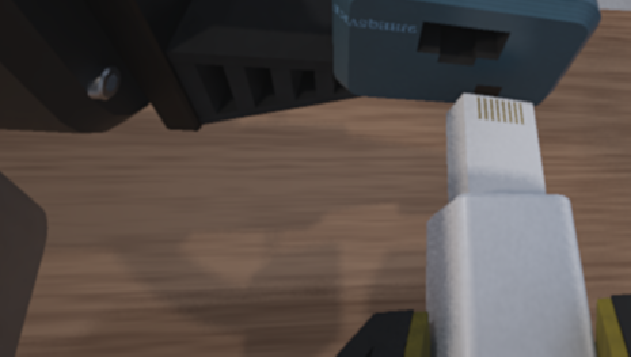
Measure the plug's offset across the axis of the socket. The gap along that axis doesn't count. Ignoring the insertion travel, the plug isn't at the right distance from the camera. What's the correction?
Bring it closer to the camera.

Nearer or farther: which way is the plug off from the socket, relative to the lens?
Farther

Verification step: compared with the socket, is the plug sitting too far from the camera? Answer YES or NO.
YES

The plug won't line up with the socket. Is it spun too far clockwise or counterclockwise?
It's spun 12° too far clockwise.

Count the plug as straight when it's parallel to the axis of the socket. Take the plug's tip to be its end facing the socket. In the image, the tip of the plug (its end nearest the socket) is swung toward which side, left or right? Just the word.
left

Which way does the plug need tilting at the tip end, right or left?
Right

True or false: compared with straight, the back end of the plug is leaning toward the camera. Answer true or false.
false

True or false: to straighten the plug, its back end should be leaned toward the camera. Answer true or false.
true

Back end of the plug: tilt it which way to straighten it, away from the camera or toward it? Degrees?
Toward the camera, 2°

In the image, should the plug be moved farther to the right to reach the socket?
No
